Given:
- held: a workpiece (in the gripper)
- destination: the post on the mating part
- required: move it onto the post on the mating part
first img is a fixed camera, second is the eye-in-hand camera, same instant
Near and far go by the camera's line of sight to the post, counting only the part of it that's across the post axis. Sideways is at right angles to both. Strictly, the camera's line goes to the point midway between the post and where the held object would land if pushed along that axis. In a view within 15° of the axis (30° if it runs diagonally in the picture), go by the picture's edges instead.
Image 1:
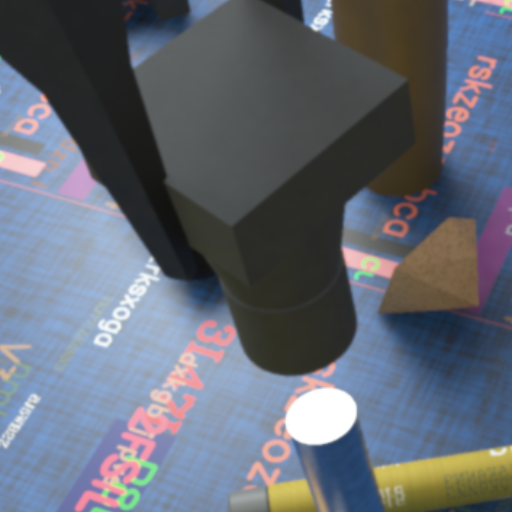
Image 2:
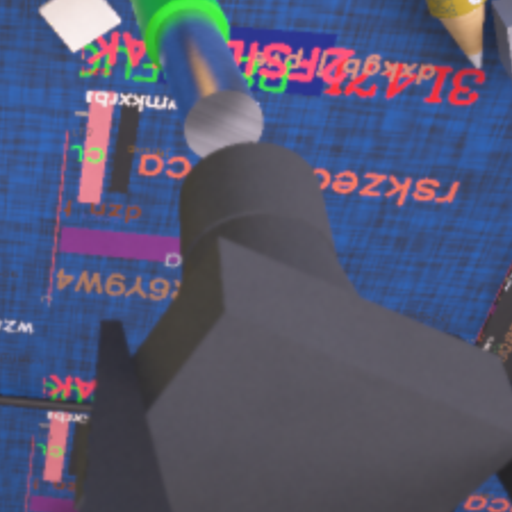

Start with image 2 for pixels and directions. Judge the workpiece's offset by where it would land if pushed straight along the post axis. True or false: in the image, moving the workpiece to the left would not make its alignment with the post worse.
False
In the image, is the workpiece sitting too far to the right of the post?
No
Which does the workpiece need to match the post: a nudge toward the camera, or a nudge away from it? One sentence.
It needs a nudge toward the camera.
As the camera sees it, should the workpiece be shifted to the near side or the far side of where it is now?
the near side
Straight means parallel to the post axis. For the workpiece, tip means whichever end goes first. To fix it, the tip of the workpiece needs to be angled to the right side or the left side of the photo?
It needs to be angled to the left side.
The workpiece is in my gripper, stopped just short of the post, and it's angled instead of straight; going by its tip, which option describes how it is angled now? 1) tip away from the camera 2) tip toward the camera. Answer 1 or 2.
2
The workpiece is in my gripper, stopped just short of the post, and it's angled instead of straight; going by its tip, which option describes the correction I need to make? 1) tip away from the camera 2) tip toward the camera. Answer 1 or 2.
1
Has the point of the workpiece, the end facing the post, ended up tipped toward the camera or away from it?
Toward the camera
